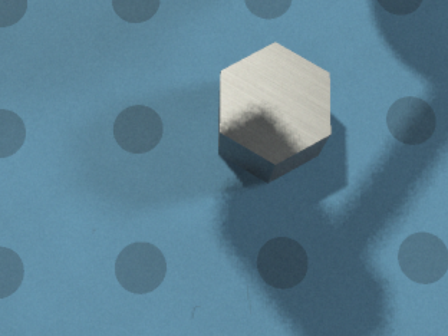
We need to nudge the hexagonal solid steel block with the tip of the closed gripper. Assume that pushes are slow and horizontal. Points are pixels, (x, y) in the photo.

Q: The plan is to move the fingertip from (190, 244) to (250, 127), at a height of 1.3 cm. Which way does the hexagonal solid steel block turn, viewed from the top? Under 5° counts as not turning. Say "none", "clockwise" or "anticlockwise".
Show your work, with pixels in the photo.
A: In the photo, it goes mostly up.
The center of mass is at (271, 115). Projected to the push's height, it's at (270, 119).
The push's line passes left of the center of mass.
Pushing up, left of the center of mass, turns it clockwise.
Answer: clockwise
